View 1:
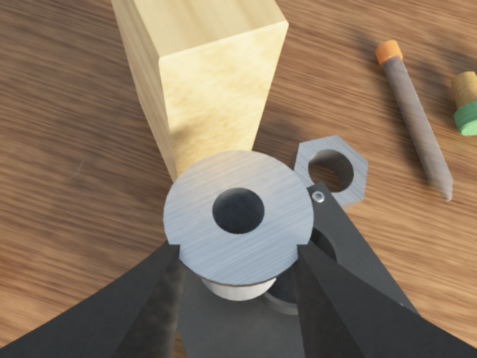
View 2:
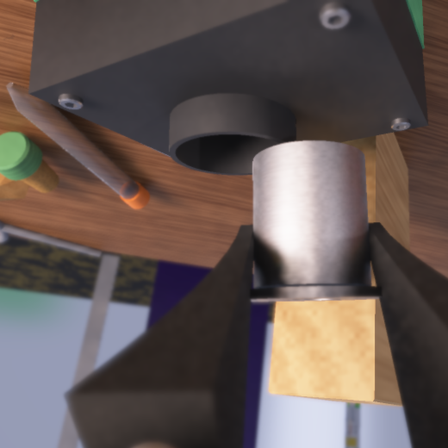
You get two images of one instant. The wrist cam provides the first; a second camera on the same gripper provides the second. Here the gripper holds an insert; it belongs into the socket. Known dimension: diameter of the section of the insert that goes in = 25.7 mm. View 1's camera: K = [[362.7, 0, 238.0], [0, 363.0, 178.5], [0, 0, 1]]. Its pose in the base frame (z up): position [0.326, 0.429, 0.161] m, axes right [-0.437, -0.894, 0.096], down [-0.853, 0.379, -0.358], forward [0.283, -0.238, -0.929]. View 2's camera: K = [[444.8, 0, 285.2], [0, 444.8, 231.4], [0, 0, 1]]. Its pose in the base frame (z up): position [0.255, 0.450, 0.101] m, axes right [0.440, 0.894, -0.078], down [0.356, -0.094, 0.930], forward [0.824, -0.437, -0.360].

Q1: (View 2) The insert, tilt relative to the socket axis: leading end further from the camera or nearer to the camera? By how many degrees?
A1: 0 degrees
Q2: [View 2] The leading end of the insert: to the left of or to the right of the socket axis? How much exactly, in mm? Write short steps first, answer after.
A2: Leading end at (308, 161), socket at (234, 156)
Gap along the axis ≈ 1.5 mm
Pushed straight in, it lands at (308, 155)
Its miss has a component of 74.5 px to the right
Scale that way ≈ 4.32 px/mm
Offset = 74.5 / 4.32 = 17.2 mm
So: Right, 17.2 mm
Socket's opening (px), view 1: (294, 259)
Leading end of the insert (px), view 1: (238, 257)
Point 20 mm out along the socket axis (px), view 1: (304, 233)
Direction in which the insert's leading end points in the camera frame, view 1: [0.00, 0.53, 0.85]
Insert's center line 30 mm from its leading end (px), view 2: (312, 292)
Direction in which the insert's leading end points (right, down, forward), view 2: [-0.02, -0.98, 0.17]
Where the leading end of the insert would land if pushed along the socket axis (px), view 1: (238, 259)
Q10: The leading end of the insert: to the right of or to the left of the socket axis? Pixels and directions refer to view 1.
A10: Left
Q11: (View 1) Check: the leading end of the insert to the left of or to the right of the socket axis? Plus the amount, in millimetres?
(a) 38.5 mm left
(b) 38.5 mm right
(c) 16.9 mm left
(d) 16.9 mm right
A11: c
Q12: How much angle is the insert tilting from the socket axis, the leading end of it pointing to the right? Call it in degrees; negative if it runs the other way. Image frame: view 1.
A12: 0
